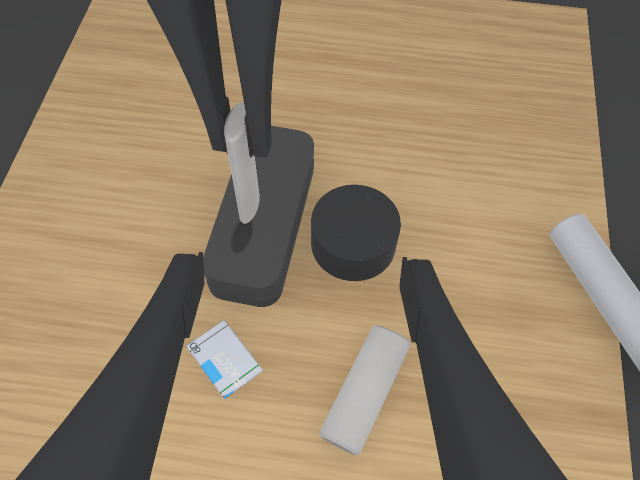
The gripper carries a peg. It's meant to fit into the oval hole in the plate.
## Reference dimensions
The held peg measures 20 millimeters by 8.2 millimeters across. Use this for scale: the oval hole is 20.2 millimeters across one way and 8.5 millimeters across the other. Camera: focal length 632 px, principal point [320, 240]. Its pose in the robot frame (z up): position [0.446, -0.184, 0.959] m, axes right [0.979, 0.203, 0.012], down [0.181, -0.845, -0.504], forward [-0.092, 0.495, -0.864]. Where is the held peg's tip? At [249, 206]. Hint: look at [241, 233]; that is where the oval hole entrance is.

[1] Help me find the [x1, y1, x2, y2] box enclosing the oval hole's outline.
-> [231, 216, 251, 251]

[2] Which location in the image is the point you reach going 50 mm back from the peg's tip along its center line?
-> [238, 135]

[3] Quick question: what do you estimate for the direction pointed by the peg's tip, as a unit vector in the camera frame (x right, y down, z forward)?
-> [-0.01, 0.50, 0.86]

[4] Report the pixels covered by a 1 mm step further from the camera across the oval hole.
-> 1.7

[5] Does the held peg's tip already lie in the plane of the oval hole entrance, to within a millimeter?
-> No

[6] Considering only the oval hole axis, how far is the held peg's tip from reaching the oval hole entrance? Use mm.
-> 26 mm

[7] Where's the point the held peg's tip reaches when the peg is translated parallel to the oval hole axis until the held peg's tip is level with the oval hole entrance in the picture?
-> [254, 235]

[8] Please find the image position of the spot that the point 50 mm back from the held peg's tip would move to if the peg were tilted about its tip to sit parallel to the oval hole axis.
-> [238, 135]

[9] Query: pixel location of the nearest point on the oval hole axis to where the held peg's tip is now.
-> [236, 205]

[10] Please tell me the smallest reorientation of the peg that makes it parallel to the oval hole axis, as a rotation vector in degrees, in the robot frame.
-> [0, 0, 0]

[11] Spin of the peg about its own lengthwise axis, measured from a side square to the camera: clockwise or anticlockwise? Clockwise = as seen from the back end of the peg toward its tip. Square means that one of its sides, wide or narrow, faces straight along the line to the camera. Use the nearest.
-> Clockwise

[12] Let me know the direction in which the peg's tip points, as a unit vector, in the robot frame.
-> [0.00, 0.00, -1.00]

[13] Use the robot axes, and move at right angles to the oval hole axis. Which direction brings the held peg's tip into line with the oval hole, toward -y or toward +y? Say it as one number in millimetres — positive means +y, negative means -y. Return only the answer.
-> 0

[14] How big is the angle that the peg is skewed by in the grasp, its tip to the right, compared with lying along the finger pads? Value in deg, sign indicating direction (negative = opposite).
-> 0.0

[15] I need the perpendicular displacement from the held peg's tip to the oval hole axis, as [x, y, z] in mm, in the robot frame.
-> [-6.0, -0.5, 0.0]

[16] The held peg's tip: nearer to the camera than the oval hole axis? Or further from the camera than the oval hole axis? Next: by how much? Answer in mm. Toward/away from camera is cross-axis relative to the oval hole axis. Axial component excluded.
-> Nearer, 2 mm

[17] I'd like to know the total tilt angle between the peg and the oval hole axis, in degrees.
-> 0.0 degrees
